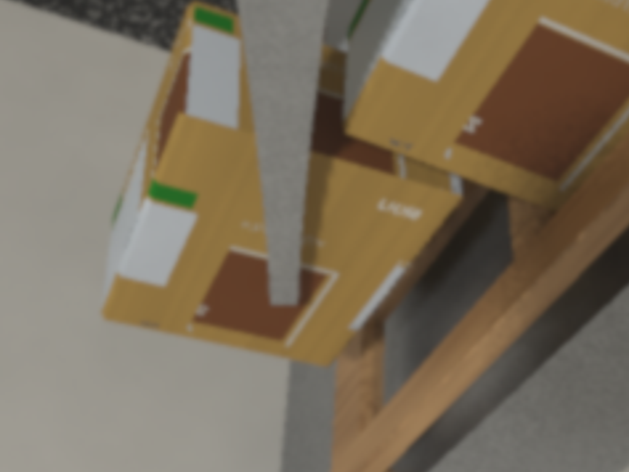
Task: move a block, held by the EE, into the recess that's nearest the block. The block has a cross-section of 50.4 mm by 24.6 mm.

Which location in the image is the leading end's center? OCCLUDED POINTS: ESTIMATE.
[386, 237]
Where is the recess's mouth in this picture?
[424, 292]
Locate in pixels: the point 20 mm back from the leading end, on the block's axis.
[281, 209]
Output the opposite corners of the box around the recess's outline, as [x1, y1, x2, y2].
[362, 144, 506, 422]
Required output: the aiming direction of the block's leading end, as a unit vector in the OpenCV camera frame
[0.92, 0.20, 0.34]
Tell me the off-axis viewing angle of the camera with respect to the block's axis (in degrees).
68
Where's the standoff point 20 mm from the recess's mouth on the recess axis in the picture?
[327, 260]
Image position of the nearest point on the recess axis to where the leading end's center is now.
[365, 273]
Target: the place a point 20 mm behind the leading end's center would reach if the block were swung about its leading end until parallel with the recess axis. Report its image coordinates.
[282, 202]
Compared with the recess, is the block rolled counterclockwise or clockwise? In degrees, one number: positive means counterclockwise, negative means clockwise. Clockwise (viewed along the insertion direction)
-1
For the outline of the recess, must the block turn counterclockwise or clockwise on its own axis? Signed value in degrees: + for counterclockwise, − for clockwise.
1
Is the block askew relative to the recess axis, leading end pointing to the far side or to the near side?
Far side
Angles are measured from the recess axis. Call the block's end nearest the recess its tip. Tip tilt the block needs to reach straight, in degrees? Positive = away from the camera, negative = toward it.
-4°
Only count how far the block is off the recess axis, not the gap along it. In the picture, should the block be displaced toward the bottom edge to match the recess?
Yes
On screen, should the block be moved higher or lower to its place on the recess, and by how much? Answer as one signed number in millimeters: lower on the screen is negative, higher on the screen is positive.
-7.2 mm
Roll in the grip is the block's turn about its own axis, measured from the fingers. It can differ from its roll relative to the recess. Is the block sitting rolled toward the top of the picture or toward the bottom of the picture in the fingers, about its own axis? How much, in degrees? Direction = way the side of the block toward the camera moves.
0°
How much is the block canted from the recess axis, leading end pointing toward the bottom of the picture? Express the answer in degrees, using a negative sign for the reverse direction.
-4
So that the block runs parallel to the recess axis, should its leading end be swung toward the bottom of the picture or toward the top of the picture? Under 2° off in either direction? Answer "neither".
Down
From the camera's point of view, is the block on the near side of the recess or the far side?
The near side.
